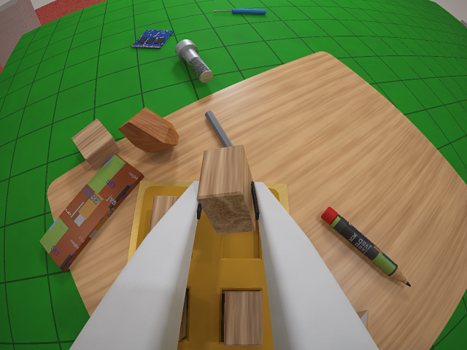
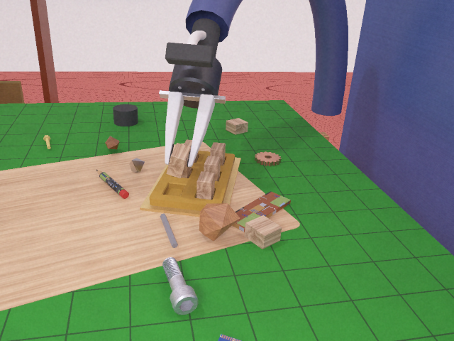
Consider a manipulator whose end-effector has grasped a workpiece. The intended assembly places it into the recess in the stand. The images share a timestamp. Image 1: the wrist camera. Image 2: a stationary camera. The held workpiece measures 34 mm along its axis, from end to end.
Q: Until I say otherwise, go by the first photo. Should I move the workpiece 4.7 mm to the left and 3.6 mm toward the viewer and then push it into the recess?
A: Not yet. That move goes the wrong way. Tilt the workpiece's top 17° to the right and 11° toward the viewer, pivoting on its lower end. Move the workpiece 4.7 mm to the right and 3.6 mm toward the viewer. Then guide it straight in.
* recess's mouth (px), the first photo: [241, 232]
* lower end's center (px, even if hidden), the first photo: [237, 209]
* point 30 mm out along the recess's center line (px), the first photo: [244, 218]
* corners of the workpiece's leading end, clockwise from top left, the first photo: [222, 191], [253, 187], [253, 230], [219, 233]
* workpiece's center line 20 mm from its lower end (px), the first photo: [228, 187]
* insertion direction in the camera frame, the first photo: [-0.01, 0.49, 0.87]
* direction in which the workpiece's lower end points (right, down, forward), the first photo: [0.24, 0.65, 0.72]
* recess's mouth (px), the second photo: [174, 189]
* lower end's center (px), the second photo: [176, 169]
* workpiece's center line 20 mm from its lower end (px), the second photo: [179, 159]
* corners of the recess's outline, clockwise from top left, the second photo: [168, 182], [185, 184], [179, 195], [162, 193]
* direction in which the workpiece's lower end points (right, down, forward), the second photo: [-0.27, 0.73, 0.63]
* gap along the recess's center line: 32.9 mm
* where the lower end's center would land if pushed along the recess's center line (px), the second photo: [176, 190]
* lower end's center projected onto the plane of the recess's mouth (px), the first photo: [235, 226]
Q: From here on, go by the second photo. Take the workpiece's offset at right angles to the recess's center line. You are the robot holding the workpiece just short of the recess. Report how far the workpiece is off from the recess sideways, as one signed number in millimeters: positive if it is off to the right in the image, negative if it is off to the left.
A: +3.0 mm
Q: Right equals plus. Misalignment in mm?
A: 3.0 mm
